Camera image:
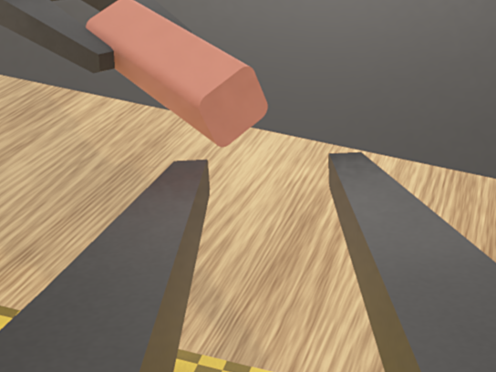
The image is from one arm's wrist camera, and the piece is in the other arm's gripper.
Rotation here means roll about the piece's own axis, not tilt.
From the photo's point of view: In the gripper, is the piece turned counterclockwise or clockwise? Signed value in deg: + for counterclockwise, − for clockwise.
+25

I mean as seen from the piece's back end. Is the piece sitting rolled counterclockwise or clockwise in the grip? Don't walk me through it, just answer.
Clockwise

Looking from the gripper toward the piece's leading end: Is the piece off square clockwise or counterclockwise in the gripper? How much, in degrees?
Clockwise, 25°
